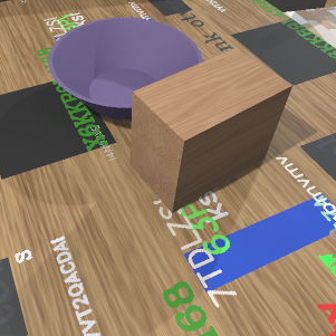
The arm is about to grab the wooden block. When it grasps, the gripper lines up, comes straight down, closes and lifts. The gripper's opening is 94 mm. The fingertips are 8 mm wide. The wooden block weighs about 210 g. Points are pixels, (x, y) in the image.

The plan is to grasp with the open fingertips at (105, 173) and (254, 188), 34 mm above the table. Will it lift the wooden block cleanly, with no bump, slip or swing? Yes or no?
No
